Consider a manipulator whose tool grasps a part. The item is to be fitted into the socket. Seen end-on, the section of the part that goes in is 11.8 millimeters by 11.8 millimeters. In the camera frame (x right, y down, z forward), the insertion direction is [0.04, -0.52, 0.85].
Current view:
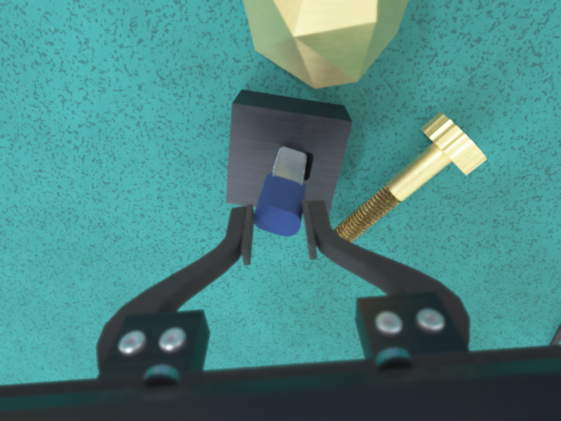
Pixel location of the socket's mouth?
(296, 165)
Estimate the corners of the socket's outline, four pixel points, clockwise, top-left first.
(283, 148), (314, 153), (308, 181), (278, 177)
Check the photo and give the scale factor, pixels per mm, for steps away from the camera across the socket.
2.2
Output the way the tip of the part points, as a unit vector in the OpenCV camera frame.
[0.13, -0.62, 0.77]
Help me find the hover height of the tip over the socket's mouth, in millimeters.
1 mm
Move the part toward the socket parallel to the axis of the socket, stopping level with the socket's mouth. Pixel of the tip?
(290, 160)
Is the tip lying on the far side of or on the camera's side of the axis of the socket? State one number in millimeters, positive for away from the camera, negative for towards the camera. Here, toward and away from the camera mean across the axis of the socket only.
-2
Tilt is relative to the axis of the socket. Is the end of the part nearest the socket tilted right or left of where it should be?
right
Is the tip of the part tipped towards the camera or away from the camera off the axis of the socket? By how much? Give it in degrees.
Towards, 7.5 degrees
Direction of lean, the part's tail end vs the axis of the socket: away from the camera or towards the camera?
Away
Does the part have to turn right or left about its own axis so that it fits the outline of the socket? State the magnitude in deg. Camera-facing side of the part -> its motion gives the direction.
Left, 8.5 degrees
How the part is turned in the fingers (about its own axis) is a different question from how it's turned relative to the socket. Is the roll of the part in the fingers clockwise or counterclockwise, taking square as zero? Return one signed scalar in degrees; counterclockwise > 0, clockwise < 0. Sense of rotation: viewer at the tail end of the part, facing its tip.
-20.5
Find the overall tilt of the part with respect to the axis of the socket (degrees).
9.2 degrees
